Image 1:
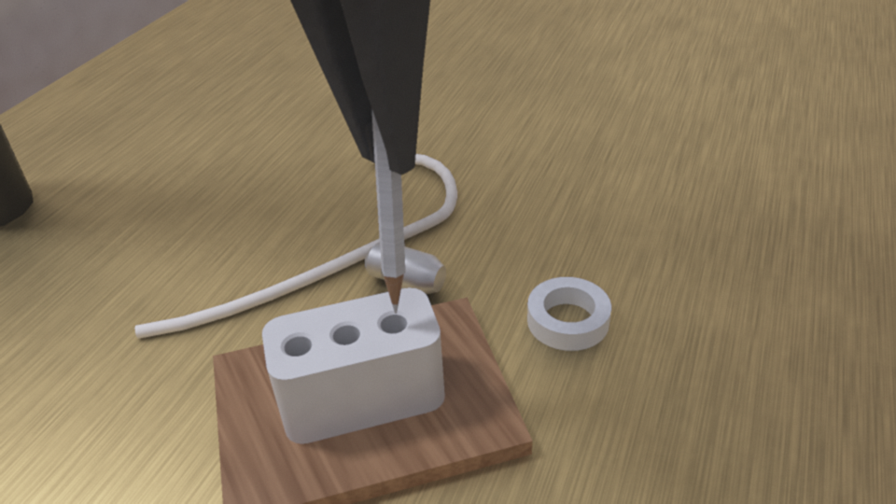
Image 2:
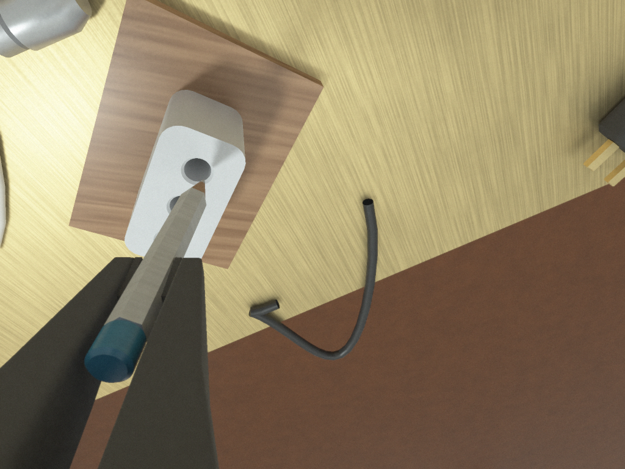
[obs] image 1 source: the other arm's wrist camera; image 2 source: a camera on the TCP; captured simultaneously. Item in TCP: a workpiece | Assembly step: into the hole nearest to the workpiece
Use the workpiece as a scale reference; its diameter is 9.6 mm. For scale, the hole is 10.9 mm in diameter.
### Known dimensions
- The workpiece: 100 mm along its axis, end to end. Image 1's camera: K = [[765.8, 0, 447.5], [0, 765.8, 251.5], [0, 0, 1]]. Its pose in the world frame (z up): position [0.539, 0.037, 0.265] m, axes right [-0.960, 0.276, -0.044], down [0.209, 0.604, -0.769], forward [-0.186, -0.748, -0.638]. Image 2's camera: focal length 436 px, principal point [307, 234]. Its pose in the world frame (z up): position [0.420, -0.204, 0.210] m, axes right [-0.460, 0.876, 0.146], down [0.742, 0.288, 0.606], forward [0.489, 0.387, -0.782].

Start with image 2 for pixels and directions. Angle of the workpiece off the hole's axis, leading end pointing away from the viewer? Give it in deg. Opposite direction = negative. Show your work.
Leading end at [203, 180]
50 mm back along its center line: [172, 242]
If it were straight, that would be at [197, 263]
The difference has a component of 16.4 px toward the viewer
At about 2.54 px/mm, that's 16.4 / 2.54 = 6.5 mm
Its tail end leans asin(6.5 / 50) = 7° that way, so its leading end points away from the viewer
So: 7
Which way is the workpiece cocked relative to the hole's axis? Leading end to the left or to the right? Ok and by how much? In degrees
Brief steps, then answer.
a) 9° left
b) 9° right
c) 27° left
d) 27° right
Leading end at [203, 180]
50 mm back along its center line: [172, 242]
If it were straight, that would be at [197, 263]
The difference has a component of 26.7 px to the left
At about 3.42 px/mm, that's 26.7 / 3.42 = 7.8 mm
Its tail end leans asin(7.8 / 50) = 9° that way, so its leading end points to the right
So: b
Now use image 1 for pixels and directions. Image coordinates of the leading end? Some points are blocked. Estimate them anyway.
[395, 312]
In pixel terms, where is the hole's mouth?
[393, 322]
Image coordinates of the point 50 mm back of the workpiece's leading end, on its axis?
[389, 196]
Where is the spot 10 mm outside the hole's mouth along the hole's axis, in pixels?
[391, 303]
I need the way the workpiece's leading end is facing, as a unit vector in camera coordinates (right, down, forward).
[0.01, 0.88, 0.47]
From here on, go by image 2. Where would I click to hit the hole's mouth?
[197, 171]
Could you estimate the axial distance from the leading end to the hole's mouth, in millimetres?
7.1 mm
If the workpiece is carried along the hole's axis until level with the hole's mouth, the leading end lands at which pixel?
[204, 171]
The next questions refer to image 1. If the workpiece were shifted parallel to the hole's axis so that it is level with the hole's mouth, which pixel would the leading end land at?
[397, 325]
